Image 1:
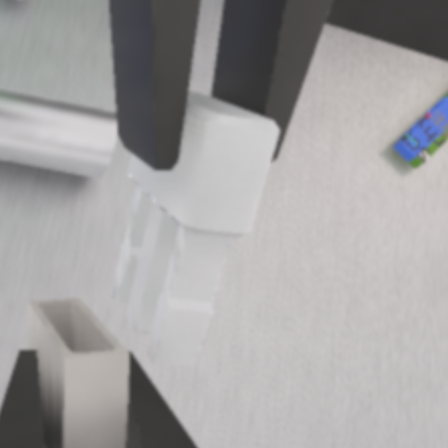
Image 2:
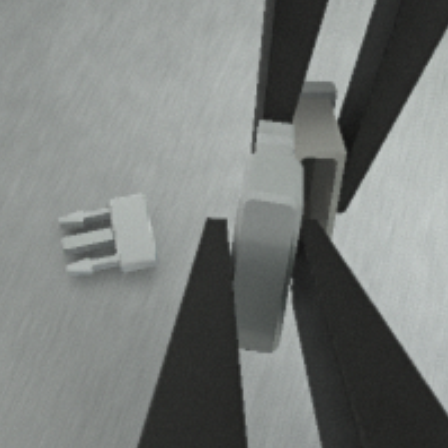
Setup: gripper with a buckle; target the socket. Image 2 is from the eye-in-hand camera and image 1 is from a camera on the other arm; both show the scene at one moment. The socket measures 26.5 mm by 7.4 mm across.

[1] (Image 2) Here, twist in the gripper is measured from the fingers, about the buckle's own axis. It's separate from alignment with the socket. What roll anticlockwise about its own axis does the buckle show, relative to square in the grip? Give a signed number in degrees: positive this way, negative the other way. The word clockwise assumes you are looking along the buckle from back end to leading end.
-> -5
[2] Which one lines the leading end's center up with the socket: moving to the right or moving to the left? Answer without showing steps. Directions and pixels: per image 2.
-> right
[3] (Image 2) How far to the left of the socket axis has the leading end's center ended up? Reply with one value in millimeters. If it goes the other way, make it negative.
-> 7.3
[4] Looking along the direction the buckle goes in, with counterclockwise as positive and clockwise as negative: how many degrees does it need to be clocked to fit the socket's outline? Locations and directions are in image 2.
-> 3°
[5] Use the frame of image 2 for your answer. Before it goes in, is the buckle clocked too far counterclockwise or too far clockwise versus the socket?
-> clockwise
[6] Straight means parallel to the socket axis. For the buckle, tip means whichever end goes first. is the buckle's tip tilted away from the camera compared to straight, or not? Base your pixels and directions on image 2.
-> yes
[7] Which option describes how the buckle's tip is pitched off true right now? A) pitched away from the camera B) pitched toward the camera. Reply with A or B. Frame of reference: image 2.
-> A
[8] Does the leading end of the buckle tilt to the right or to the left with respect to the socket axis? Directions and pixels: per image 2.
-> right
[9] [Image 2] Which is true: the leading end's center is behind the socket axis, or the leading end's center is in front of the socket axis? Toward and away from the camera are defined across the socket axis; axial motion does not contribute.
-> in front
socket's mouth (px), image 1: [72, 324]
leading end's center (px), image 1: [149, 327]
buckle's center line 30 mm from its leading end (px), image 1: [194, 146]
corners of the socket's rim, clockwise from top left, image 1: [36, 302], [74, 300], [117, 350], [71, 353]
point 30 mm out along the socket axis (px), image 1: [75, 152]
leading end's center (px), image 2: [268, 175]
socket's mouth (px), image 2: [311, 210]
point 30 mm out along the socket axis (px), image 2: [334, 315]
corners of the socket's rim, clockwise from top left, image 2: [301, 157], [338, 158], [321, 259], [287, 257]
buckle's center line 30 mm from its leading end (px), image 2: [261, 256]
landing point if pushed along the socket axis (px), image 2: [268, 169]
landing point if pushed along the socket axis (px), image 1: [149, 340]
